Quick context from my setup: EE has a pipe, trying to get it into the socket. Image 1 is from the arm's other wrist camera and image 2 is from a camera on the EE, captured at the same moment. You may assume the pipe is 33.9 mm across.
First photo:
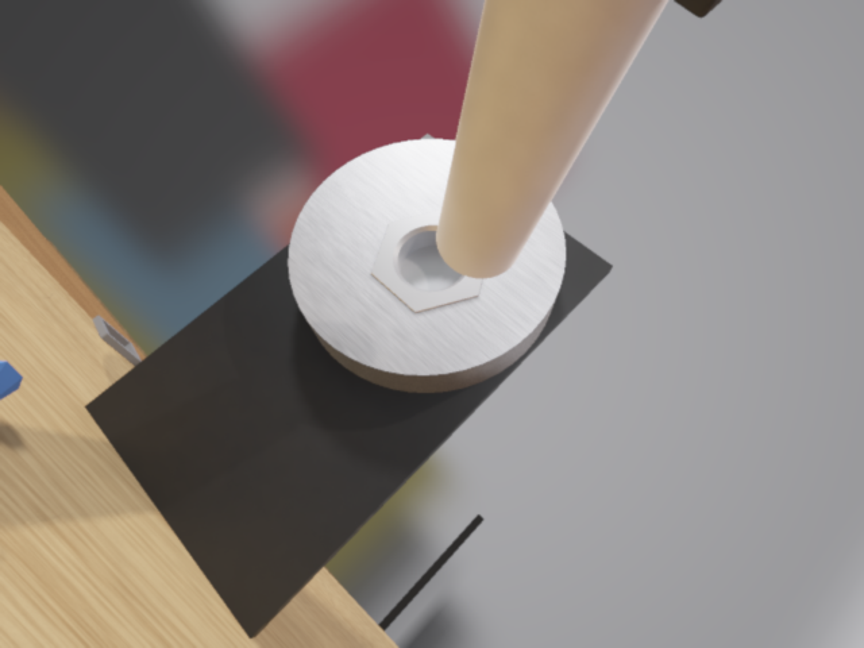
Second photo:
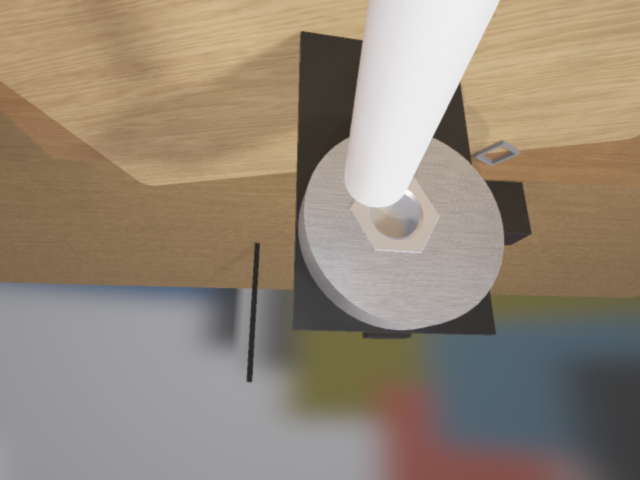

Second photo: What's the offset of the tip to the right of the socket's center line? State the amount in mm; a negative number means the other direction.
-28.0
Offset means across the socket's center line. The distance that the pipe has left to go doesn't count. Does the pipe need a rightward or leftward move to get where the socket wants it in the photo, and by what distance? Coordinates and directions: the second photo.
Rightward, 28.0 mm
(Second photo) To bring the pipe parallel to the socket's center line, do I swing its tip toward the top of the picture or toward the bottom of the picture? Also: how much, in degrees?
0 deg
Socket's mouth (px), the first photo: x=431, y=257
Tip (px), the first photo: x=478, y=238
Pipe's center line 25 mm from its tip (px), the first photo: x=491, y=206
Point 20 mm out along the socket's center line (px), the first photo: x=430, y=233
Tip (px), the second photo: x=376, y=178
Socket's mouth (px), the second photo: x=395, y=212
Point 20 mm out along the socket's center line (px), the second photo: x=408, y=199
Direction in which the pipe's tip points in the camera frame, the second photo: [0.01, 0.33, 0.95]
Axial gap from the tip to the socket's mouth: 43.4 mm
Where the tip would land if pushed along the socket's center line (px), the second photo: x=353, y=209
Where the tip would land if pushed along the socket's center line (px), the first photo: x=475, y=291
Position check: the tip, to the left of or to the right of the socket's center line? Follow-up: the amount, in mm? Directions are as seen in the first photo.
Right, 20.5 mm
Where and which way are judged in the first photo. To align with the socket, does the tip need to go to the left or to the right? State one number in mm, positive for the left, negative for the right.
20.5
